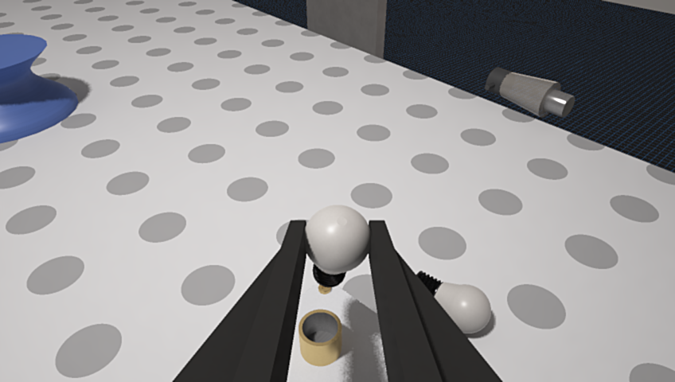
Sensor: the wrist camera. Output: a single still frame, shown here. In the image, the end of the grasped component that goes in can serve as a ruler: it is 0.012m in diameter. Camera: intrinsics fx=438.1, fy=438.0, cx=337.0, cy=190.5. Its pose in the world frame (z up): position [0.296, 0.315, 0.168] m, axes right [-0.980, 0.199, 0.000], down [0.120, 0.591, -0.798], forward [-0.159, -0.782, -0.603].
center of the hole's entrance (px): (320, 326)
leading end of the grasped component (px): (328, 272)
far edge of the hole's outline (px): (319, 312)
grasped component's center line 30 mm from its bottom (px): (339, 230)
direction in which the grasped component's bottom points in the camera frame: [-0.12, 0.57, 0.81]
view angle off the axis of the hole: 36°
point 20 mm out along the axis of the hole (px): (318, 291)

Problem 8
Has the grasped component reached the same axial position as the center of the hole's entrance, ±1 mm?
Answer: no
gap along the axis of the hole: 21.4 mm
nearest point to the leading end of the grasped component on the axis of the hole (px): (318, 288)
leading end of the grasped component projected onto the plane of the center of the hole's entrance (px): (329, 310)

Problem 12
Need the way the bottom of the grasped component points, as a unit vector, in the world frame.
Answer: [0.06, -0.32, -0.94]

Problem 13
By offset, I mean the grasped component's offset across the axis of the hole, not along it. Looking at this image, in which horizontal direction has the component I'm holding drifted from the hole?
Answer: To the right.

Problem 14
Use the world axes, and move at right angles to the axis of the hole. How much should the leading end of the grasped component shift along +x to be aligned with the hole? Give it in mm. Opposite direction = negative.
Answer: +4.7

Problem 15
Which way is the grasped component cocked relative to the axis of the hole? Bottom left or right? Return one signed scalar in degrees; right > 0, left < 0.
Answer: -6

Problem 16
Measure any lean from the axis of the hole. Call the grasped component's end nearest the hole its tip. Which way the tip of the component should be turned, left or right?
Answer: It should be turned to the right.

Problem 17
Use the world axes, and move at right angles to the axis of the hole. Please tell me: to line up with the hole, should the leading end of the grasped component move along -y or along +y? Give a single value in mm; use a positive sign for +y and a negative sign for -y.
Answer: +6.5

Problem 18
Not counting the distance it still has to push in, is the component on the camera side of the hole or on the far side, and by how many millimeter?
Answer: On the far side, 7.2 mm.

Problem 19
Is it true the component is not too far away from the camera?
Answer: No

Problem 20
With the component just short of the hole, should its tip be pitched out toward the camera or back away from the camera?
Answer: Out toward the camera

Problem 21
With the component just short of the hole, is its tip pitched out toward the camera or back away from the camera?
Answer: Back away from the camera

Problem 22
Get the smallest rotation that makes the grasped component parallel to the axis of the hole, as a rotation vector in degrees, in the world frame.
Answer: [19, 4, 0]
